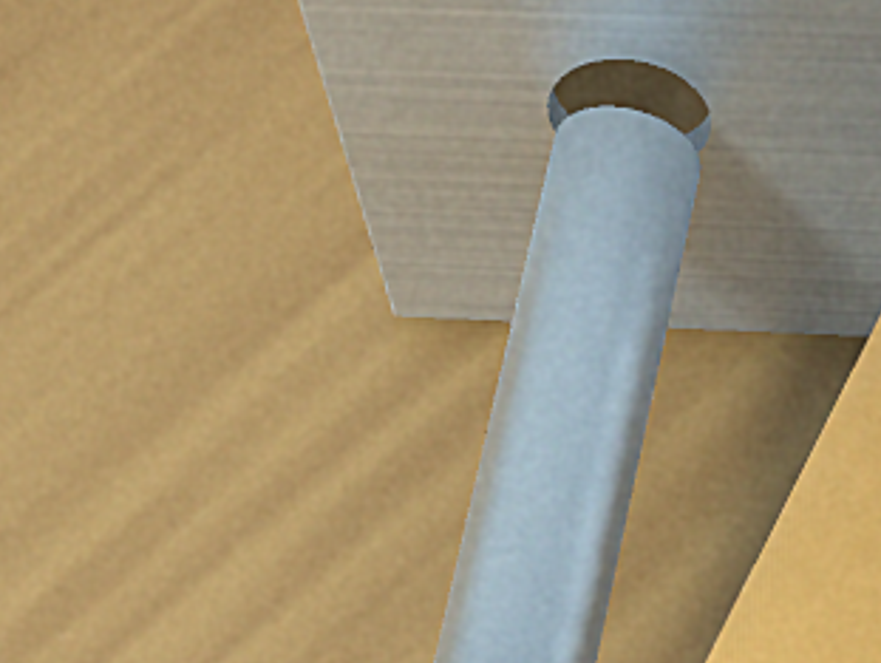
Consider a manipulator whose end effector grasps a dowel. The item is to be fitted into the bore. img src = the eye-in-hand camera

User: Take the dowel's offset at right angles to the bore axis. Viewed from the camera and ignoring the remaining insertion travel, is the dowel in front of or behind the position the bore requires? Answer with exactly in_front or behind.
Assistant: behind
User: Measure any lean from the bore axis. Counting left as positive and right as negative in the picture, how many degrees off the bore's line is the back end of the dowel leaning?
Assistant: 5°
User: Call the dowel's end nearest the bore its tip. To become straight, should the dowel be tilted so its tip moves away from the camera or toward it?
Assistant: It should be tilted so its tip moves away from the camera.
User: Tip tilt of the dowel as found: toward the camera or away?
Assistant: As found, the tip is tilted 4° toward the camera.
